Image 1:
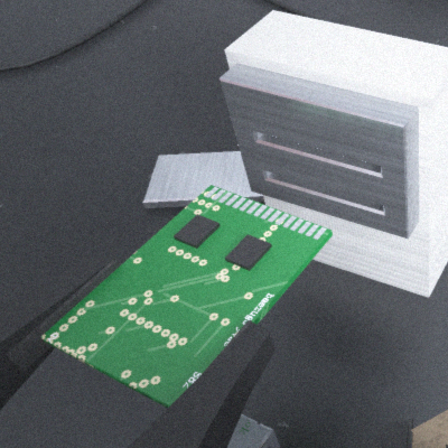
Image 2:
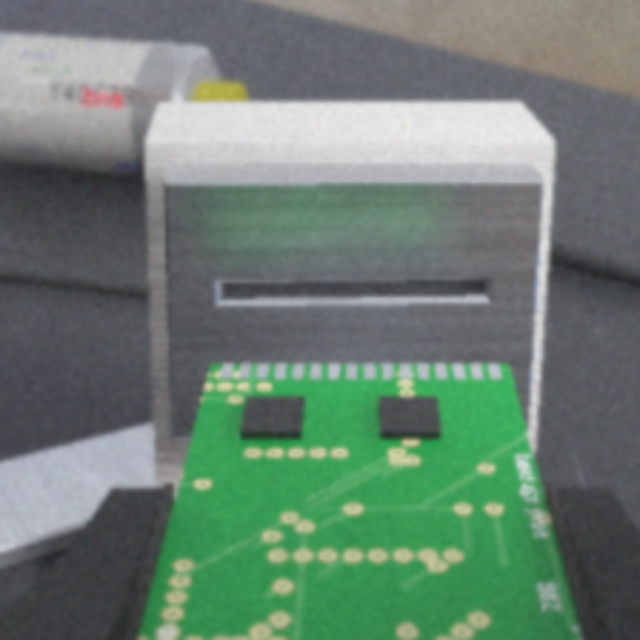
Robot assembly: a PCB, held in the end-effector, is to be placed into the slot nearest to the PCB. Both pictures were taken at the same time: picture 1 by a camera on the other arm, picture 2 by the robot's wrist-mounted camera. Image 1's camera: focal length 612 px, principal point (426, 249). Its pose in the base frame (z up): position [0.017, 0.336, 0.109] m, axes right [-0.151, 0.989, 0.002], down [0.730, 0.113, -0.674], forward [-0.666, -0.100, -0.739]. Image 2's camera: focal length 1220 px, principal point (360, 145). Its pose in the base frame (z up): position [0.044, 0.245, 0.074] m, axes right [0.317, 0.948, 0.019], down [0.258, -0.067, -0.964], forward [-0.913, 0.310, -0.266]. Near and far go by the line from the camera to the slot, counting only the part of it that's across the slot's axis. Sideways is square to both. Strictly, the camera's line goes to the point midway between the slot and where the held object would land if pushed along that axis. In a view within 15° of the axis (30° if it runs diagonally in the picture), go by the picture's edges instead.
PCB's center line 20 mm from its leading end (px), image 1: (211, 268)
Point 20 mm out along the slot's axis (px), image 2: (368, 358)
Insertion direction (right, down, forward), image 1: [0.38, -0.68, 0.62]
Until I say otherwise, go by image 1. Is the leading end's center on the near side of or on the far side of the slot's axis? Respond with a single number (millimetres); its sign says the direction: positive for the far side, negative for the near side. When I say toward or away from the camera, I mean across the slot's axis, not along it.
2
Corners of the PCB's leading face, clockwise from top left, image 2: (211, 362), (508, 362), (508, 375), (211, 375)
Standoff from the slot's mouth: 20 mm
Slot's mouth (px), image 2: (354, 291)
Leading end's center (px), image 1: (270, 208)
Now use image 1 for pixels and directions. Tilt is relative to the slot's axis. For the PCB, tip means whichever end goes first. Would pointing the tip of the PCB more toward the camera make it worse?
Yes
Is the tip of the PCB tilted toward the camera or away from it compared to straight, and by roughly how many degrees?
Toward the camera, 3°
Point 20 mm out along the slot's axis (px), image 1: (271, 205)
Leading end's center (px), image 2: (359, 369)
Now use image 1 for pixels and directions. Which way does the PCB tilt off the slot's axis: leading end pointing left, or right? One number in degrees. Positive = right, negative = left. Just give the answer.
4
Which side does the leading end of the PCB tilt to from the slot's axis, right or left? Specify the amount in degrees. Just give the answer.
4° right
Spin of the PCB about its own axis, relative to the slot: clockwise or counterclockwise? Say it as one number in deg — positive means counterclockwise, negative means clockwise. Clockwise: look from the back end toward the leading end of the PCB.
1
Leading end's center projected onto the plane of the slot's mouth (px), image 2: (347, 301)
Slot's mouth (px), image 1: (315, 153)
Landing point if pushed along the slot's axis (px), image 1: (313, 157)
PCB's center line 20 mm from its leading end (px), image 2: (359, 460)
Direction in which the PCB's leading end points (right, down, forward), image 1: [0.46, -0.66, 0.60]
